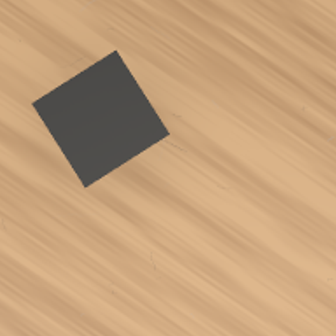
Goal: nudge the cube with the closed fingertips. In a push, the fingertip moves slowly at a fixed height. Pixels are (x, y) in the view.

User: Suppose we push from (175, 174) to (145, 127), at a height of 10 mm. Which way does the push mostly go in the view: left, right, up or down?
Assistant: up

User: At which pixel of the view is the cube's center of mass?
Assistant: (102, 121)

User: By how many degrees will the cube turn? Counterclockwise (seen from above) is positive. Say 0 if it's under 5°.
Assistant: 21
